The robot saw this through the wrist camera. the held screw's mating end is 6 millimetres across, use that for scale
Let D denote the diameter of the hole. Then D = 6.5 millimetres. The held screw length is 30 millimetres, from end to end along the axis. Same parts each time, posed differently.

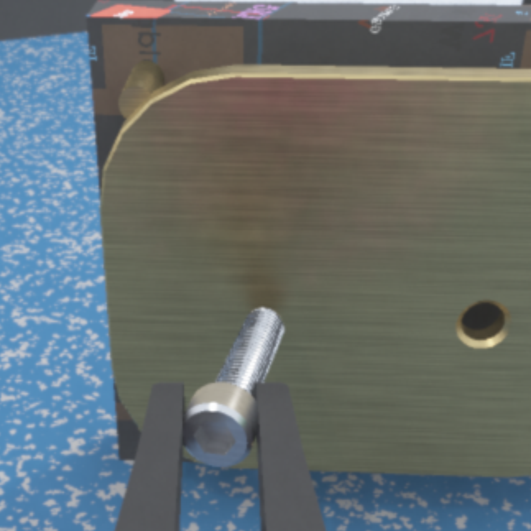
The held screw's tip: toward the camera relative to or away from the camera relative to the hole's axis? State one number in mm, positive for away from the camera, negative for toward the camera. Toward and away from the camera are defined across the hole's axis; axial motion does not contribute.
-8
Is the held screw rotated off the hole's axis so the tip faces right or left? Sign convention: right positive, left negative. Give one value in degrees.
10
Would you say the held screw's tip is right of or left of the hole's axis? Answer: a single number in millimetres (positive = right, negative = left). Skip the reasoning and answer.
-32
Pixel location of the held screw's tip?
(264, 325)
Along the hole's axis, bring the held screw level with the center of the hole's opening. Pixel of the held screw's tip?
(265, 311)
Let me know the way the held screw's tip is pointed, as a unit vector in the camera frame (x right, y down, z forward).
[0.24, -0.54, 0.80]

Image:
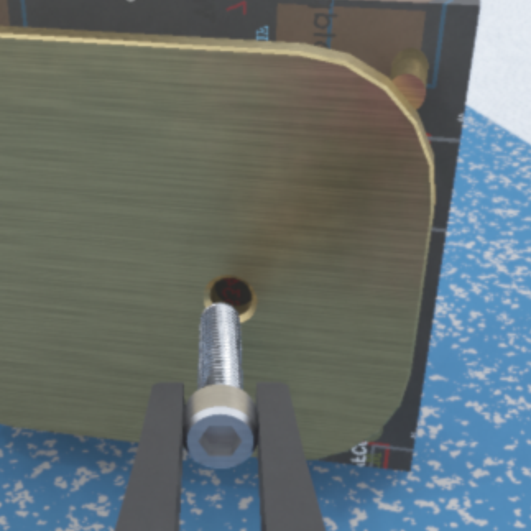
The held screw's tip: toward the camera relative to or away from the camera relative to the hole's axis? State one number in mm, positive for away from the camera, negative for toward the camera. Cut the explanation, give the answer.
2
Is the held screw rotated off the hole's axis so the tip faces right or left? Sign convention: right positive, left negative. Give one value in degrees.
-11
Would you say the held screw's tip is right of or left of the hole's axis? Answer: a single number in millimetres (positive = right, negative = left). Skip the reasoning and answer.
0
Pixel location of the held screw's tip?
(220, 320)
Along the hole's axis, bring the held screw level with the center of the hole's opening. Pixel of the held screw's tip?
(224, 309)
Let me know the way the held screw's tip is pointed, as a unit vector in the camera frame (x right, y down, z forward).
[0.00, -0.58, 0.81]

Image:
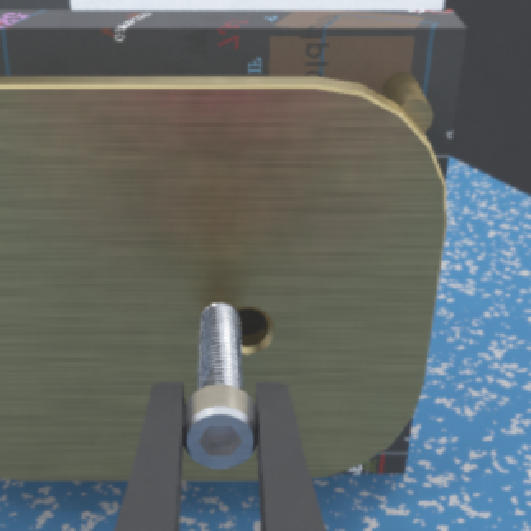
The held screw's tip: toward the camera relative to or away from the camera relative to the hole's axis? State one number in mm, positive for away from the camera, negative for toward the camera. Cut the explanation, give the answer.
-3
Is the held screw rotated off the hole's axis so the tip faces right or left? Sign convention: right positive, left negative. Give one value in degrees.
0
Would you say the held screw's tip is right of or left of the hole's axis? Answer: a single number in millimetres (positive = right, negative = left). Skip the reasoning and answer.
-4
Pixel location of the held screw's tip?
(220, 320)
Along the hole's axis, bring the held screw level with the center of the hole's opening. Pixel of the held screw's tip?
(220, 316)
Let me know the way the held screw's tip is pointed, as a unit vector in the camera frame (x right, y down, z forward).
[0.00, -0.58, 0.81]

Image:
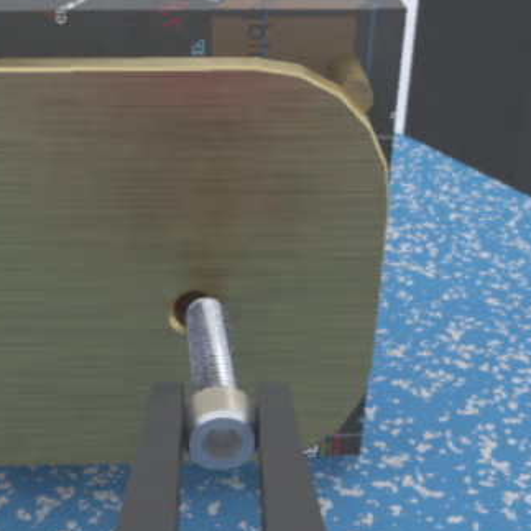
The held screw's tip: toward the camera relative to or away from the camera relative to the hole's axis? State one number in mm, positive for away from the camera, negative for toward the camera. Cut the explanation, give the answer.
-1
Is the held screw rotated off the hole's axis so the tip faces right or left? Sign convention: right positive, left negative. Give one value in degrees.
-3
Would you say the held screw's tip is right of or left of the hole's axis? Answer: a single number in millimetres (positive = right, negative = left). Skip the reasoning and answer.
2
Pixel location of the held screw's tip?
(206, 314)
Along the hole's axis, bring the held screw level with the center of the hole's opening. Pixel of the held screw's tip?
(205, 304)
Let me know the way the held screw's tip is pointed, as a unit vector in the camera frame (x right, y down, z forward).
[-0.08, -0.62, 0.78]

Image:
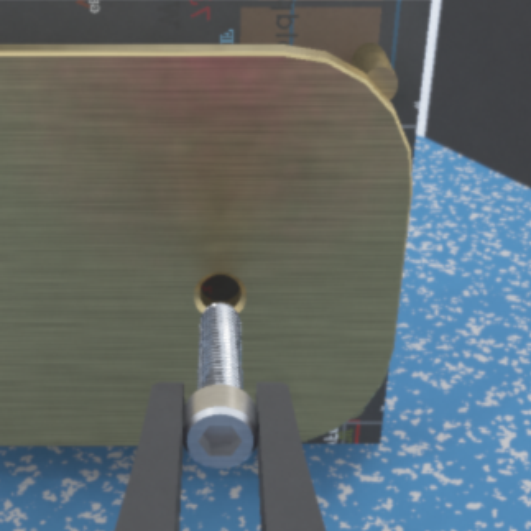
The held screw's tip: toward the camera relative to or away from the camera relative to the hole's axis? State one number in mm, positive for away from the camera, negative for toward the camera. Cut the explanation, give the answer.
0
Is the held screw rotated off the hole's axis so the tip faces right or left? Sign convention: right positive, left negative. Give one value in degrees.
0
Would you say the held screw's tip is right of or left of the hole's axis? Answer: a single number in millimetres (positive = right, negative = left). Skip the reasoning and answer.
0
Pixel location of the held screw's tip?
(220, 320)
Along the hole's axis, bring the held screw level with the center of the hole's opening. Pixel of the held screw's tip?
(220, 296)
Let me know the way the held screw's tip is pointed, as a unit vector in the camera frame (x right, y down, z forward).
[0.00, -0.58, 0.81]

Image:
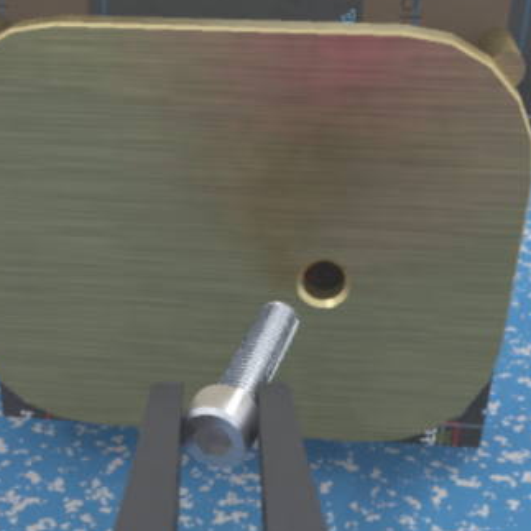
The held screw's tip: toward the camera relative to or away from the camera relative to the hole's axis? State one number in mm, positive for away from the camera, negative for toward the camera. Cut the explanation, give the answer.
3
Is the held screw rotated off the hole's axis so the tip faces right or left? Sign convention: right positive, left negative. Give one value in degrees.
12
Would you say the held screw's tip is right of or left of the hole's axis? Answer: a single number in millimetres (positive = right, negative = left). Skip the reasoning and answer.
-6
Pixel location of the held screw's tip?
(279, 318)
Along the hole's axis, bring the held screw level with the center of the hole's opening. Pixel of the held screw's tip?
(282, 296)
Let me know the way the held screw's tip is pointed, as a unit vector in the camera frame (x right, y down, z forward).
[0.31, -0.58, 0.75]

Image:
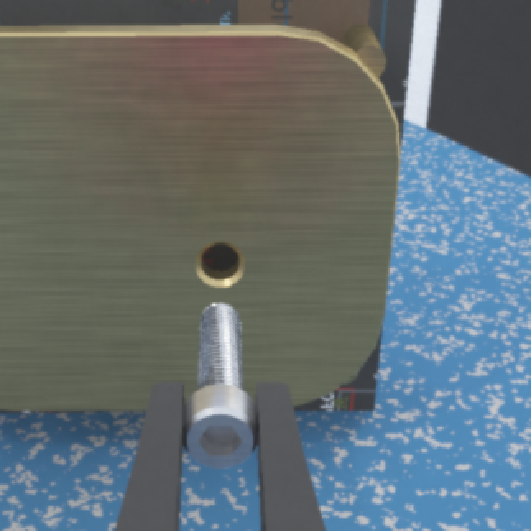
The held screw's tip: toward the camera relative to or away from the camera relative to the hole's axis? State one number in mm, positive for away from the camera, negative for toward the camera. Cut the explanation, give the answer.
0
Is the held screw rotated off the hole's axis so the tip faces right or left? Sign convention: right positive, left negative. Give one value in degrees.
0
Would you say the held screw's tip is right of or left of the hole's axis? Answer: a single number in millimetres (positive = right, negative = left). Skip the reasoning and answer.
0
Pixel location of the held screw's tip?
(220, 320)
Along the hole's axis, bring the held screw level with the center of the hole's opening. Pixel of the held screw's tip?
(220, 264)
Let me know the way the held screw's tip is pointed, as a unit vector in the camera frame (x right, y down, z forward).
[0.00, -0.58, 0.81]

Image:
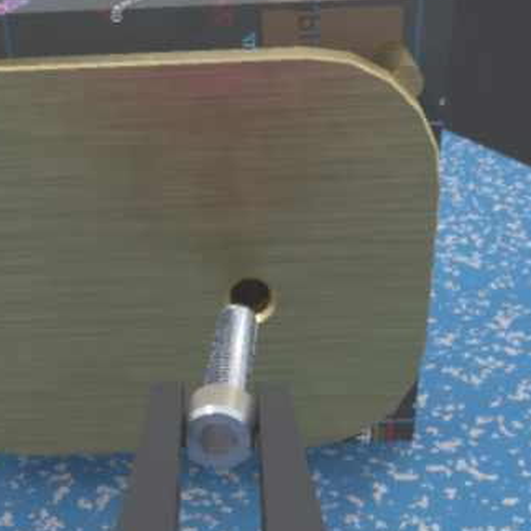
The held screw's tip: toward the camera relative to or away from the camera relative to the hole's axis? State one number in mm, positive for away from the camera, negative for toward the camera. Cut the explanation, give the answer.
0
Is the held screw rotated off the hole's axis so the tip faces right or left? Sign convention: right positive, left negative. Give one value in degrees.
5
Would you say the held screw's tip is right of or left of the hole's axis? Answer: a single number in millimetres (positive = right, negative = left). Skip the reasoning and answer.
-2
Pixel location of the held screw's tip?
(237, 322)
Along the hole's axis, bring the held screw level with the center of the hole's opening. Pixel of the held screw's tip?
(236, 298)
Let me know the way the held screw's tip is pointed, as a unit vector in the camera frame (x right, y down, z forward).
[0.10, -0.57, 0.82]
